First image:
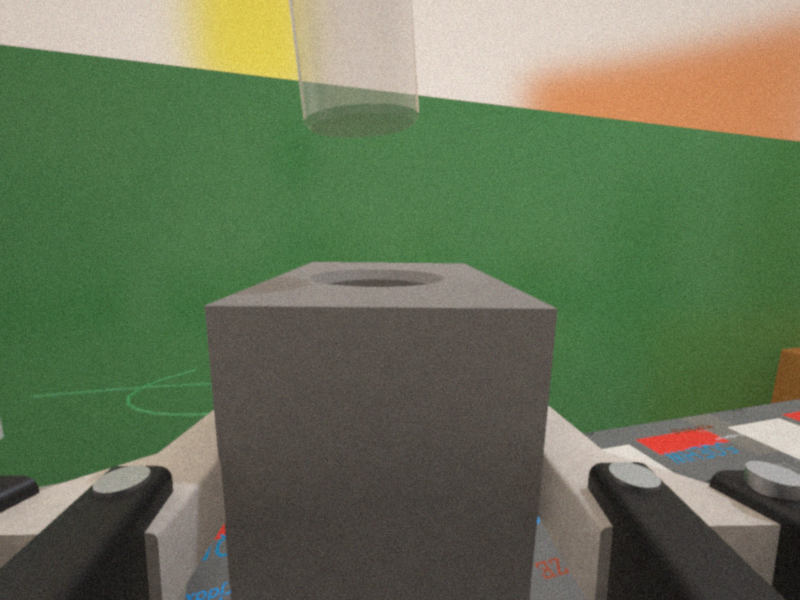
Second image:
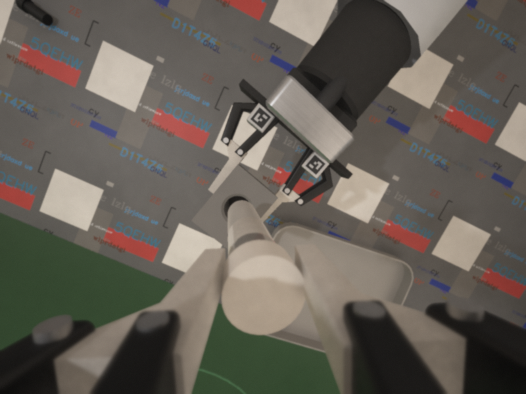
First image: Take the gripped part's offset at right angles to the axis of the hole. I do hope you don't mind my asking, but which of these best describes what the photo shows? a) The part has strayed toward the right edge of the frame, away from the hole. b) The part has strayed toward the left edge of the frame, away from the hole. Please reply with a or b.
b
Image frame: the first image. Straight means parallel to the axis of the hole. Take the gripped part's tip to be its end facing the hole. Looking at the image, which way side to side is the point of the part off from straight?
Right
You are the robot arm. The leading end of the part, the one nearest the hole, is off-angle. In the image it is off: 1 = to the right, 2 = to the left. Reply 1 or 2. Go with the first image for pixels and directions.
1
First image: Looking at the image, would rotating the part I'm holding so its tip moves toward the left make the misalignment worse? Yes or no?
No
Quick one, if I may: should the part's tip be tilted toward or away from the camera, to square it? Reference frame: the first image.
Toward
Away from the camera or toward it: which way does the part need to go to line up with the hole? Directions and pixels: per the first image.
away
